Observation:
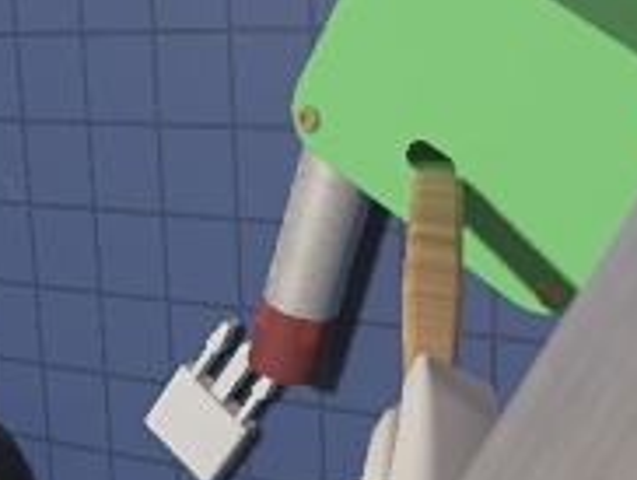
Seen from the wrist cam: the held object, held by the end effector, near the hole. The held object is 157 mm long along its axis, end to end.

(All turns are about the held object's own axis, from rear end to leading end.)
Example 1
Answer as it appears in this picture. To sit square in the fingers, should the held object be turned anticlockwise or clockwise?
clockwise
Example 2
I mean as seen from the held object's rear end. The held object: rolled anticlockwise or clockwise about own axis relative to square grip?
anticlockwise
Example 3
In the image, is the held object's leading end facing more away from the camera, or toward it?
away
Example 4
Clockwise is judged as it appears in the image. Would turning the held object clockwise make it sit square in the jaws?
yes
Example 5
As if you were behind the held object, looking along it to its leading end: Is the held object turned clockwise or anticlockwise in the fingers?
anticlockwise
